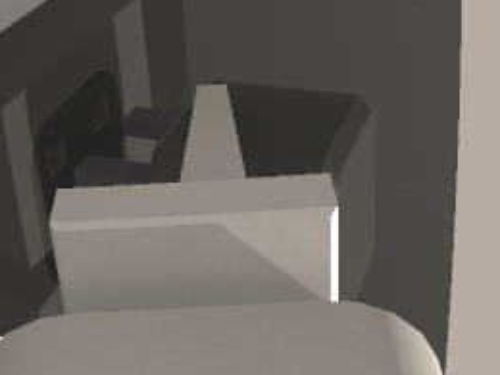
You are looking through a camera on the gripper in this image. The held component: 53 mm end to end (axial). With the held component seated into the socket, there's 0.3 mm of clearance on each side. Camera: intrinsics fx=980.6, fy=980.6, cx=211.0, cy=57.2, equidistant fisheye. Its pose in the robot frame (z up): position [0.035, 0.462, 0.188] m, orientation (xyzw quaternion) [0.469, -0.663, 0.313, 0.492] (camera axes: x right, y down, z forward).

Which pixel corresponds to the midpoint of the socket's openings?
[85, 175]
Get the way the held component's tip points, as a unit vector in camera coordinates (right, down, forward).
[-0.93, -0.09, 0.36]
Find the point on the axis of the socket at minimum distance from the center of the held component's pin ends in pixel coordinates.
[114, 178]
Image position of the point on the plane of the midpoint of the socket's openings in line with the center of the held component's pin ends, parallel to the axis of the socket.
[80, 181]
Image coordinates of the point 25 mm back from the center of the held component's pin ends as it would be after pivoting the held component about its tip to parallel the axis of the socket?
[223, 195]
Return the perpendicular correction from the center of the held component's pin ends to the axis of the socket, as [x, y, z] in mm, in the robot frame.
[0.2, -2.3, 0.0]
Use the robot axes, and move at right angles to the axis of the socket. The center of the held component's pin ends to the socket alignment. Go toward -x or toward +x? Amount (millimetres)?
+x, 0.2 mm
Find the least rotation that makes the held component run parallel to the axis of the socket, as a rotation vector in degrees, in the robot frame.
[3, 1, 0]
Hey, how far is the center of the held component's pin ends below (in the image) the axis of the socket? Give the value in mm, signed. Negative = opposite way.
1.3
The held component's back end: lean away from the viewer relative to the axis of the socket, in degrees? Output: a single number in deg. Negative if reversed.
-2
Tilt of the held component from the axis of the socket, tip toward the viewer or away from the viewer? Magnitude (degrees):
Away, 2°
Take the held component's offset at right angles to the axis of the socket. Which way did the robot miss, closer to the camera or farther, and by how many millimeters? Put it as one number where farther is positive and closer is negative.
-1.9 mm
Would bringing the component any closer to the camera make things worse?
Yes
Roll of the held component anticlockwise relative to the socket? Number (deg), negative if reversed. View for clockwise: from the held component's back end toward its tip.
2
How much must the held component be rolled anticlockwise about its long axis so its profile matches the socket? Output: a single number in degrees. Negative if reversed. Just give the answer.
-2
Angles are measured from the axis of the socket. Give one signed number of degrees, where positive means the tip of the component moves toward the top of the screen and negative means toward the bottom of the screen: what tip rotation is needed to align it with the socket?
-3
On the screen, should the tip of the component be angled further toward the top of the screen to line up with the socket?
No
